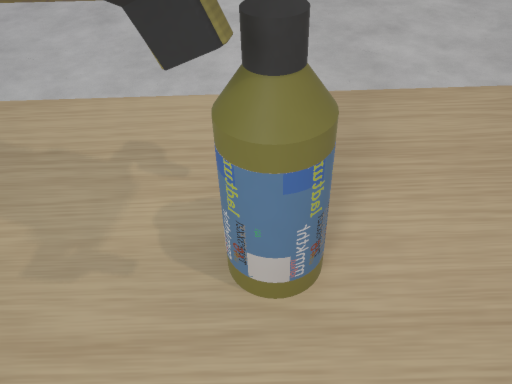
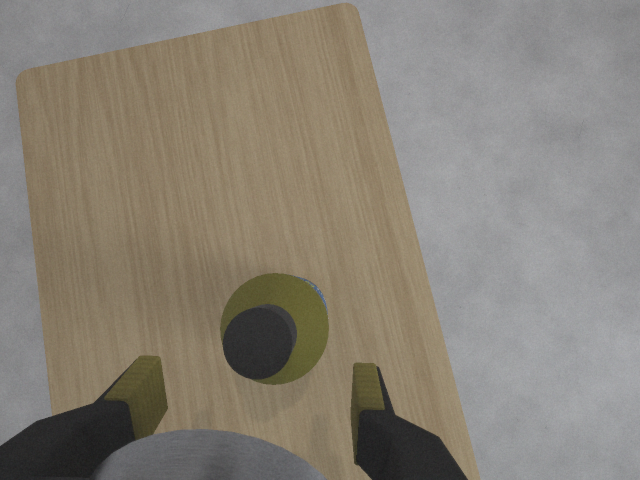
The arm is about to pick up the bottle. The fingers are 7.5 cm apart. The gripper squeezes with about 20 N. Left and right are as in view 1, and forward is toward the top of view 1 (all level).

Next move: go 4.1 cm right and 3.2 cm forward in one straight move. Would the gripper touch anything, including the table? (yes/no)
yes
